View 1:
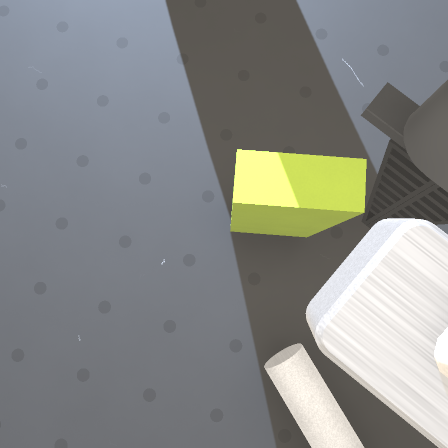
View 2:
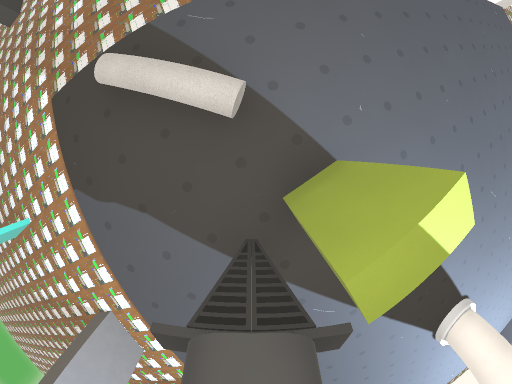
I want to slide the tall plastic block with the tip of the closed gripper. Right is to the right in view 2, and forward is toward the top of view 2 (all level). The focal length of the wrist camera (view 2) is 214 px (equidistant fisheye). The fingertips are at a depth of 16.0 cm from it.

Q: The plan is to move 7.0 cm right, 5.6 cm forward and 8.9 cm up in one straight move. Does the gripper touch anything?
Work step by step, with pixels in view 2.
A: Path of the gripper's tip: [251, 246] to [430, 192]
Height above the table: 1.1 cm to 10.0 cm
After 4.0 cm, a finger hits the tall plastic block at [327, 261].
Answer: Yes.

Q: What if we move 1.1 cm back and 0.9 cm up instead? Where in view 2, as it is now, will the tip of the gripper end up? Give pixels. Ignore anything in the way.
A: [251, 264]

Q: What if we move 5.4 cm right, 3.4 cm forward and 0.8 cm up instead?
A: [326, 205]

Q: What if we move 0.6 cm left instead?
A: [244, 246]

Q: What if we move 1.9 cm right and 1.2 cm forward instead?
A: [276, 231]
